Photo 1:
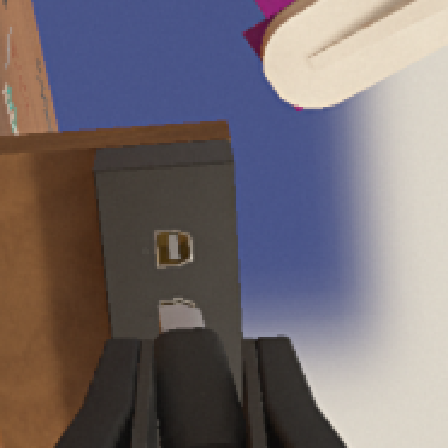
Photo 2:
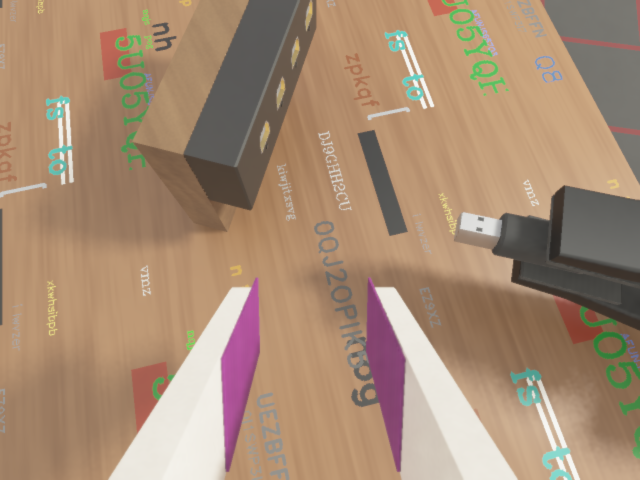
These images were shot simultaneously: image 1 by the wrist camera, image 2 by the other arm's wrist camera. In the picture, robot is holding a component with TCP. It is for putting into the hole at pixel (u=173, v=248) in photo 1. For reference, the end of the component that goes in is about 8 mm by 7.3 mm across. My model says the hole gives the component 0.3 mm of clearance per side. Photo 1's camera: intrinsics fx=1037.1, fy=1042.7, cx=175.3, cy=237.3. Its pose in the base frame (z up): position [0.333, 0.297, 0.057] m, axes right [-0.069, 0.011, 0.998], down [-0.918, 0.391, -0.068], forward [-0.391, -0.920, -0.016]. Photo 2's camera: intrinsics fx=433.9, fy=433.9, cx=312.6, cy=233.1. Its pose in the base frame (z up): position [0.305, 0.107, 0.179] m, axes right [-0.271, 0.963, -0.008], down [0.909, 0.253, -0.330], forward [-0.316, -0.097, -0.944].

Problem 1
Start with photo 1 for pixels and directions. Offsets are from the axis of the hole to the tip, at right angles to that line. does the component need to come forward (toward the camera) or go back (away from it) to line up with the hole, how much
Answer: back, 15.2 mm
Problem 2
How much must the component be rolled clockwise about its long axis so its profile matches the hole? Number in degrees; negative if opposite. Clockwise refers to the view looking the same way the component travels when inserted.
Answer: -3
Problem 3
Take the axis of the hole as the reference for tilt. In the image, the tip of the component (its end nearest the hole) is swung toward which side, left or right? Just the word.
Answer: left
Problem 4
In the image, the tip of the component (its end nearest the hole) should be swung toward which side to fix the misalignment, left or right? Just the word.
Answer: right
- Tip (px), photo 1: (179, 324)
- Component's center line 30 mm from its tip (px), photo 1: (199, 419)
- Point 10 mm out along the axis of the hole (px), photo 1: (173, 265)
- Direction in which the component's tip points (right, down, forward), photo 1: [-0.10, -0.39, 0.92]
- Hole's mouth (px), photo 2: (264, 135)
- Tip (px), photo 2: (457, 225)
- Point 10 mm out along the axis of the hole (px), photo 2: (292, 142)
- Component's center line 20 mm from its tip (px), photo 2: (525, 239)
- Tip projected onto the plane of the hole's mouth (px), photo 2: (249, 172)
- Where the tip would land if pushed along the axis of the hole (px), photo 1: (175, 189)
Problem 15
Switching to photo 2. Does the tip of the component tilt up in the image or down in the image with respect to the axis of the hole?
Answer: Down
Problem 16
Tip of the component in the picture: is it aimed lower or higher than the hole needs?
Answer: lower
